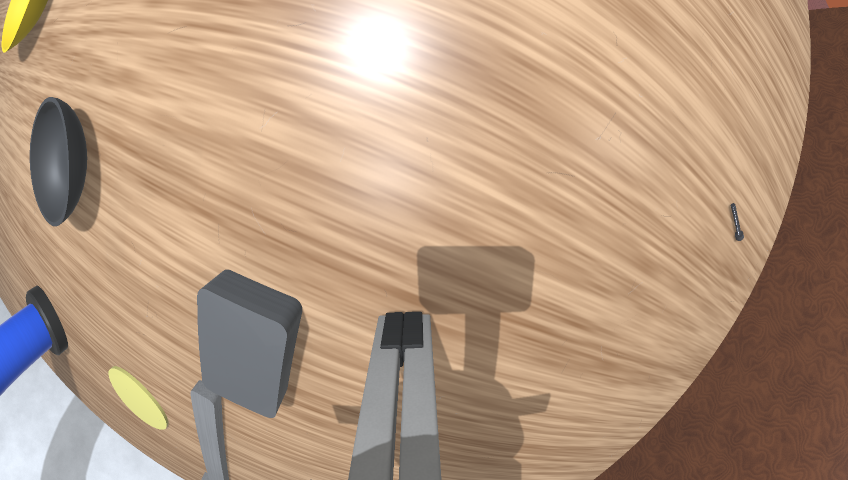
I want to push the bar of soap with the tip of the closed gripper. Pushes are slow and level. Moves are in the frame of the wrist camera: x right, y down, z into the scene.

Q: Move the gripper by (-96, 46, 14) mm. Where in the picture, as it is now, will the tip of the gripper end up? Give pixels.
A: (257, 377)

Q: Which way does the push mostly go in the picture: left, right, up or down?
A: left

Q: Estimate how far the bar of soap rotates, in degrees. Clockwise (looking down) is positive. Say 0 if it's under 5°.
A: 31
